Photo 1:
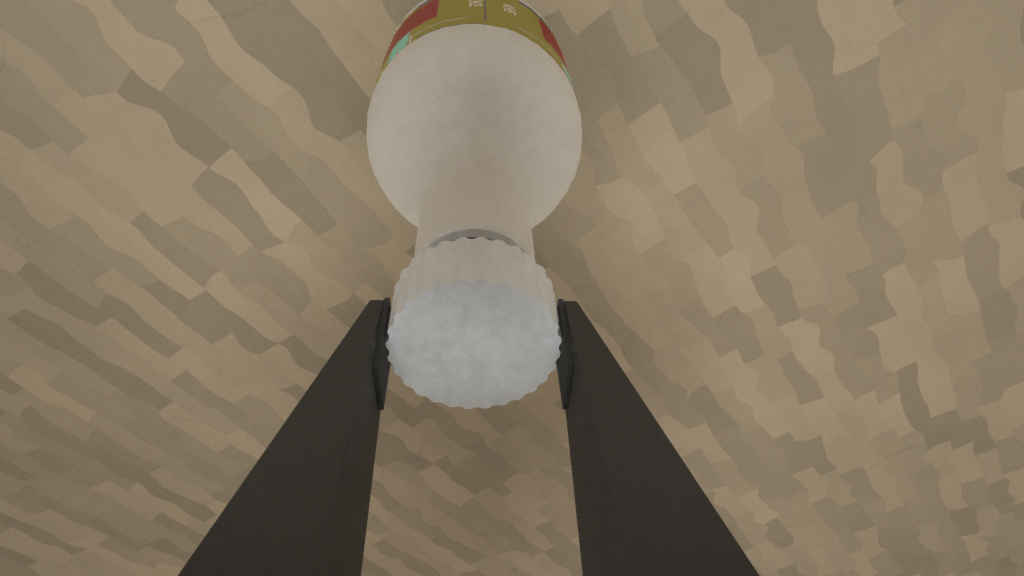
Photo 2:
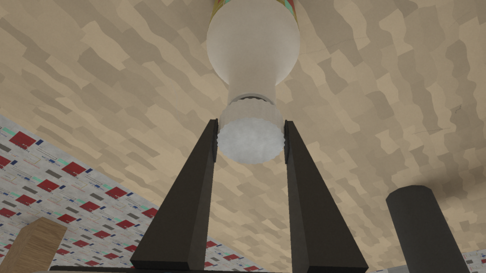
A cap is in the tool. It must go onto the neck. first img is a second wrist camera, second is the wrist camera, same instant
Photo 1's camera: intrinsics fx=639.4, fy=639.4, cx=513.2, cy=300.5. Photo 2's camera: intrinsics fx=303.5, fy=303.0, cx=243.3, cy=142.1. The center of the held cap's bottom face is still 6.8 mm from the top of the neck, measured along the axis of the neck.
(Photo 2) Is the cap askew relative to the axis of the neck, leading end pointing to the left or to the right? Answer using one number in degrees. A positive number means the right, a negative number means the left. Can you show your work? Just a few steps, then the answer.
Leading end at [251, 123]
10 mm back along its center line: [250, 140]
If it were straight, that would be at [250, 140]
The difference has a component of 0.0 px to the left
At about 2.52 px/mm, that's 0.0 / 2.52 = 0.0 mm
Its tail end leans asin(0.0 / 10) = 0° that way
Final answer: 0

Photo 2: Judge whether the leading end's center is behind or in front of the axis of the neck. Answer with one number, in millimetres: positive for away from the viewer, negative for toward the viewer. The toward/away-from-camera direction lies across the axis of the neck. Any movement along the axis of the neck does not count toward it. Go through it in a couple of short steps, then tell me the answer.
Photo 2: leading end at [251, 123], neck at [251, 112]
Photo 1: leading end at [474, 304], neck at [474, 280]
Let g be the gap along the axis, d the offset away from photo 2's camera, and s the offset to the right in photo 2
s ≈ 0.0 mm
In photo 2 it looks 4.5 mm out along the axis: 0.66 g + 0.76 d = 4.5
In photo 1 it looks 4.1 mm out along the axis: 0.6 g - 0.8 d = 4.1
Solving: g = 6.8 mm, d = 0.0 mm
Final answer: 0.0
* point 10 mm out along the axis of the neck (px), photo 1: [474, 316]
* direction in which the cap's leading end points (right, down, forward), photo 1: [-0.05, -0.62, 0.78]
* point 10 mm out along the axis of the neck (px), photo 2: [251, 128]
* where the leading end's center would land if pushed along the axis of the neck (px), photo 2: [251, 112]
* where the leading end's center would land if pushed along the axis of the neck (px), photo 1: [474, 280]

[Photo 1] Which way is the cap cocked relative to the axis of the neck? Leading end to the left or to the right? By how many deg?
0°
